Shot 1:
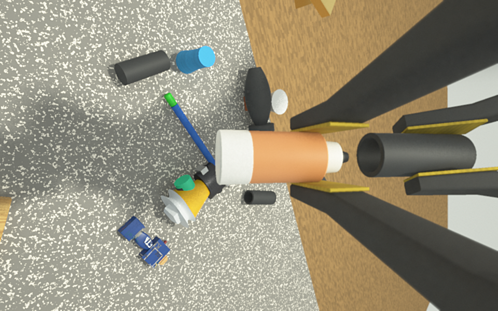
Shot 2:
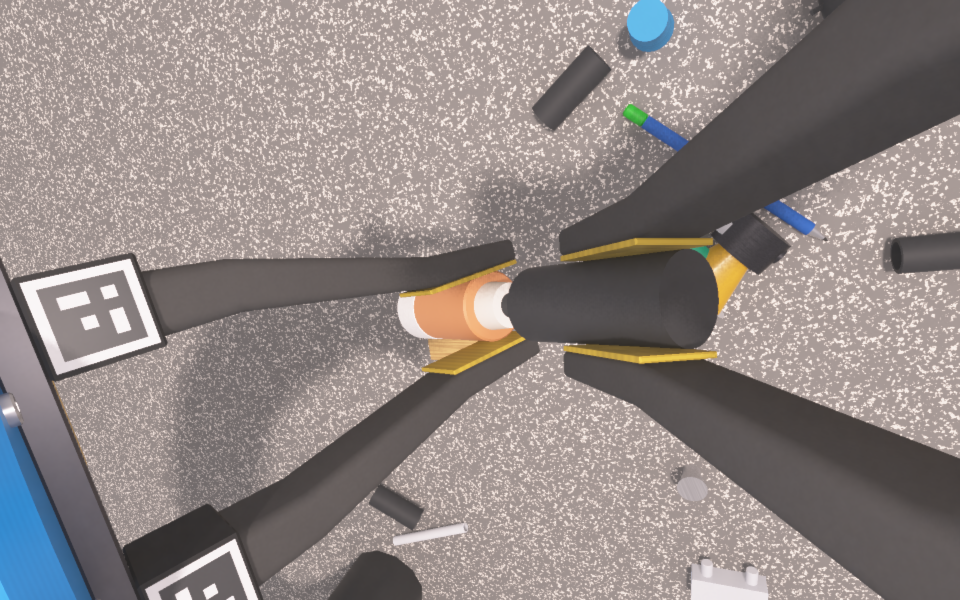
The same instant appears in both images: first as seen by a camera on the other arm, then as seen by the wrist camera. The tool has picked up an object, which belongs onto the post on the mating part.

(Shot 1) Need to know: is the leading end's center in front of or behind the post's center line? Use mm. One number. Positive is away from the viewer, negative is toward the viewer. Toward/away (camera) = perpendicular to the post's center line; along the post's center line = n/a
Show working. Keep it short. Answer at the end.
Shot 1: leading end at [368, 155], post at [346, 157]
Shot 2: leading end at [535, 304], post at [523, 304]
Let g be the gap along the axis, d the offset away from shot 1's camera, and s the offset downward in shot 1
s ≈ -0.9 mm
In shot 1 it looks 8.9 mm out along the axis: 0.86 g - 0.51 d = 8.9
In shot 2 it looks 3.1 mm out along the axis: 0.64 g + 0.74 d + 0.22 s = 3.1
Solving: g = 8.6 mm, d = -3.0 mm
So: -3.0
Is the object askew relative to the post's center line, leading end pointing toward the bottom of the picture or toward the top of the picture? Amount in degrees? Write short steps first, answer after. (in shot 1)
Leading end at [368, 155]
30 mm back along its center line: [429, 155]
If it were straight, that would be at [429, 155]
The difference has a component of 0.1 px toward the top of the picture
At about 2.28 px/mm, that's 0.1 / 2.28 = 0.0 mm
Its tail end leans asin(0.0 / 30) = 0° that way
So: 0°
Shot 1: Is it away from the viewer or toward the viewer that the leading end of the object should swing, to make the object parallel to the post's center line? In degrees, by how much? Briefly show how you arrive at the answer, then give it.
Leading end at [368, 155]
30 mm back along its center line: [429, 155]
If it were straight, that would be at [429, 155]
The difference has a component of 0.0 px toward the viewer
At about 1.9 px/mm, that's 0.0 / 1.9 = 0.0 mm
Its tail end leans asin(0.0 / 30) = 0° that way
So: 0°
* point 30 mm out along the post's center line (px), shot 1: [407, 157]
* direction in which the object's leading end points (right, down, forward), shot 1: [-0.98, 0.00, -0.20]
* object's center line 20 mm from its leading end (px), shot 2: [594, 302]
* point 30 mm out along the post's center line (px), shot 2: [609, 301]
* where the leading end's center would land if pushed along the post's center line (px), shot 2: [514, 305]
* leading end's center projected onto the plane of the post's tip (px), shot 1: [350, 155]
